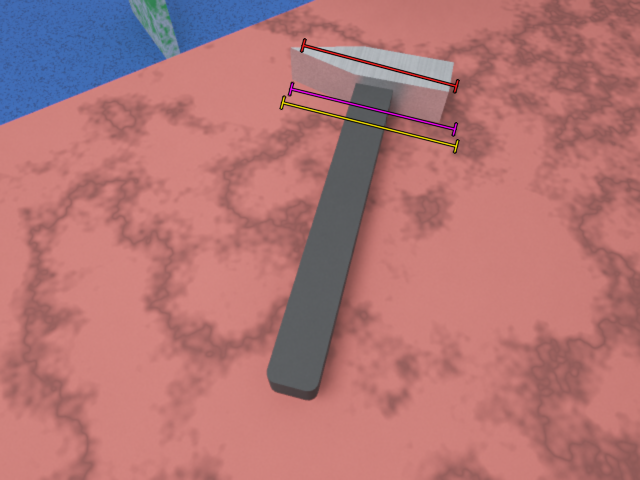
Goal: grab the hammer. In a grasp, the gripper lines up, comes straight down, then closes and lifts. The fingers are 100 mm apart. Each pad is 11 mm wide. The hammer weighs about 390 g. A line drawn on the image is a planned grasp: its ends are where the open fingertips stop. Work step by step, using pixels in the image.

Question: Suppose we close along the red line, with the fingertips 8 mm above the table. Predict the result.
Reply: Open fingertips: (303, 45) and (456, 86)
Way in: clear.
The fingers overlap it by 17 mm from their tips.
They meet a corner or a slope.
That's too steep for friction to hold.
Answer: It slips out as the fingers close.
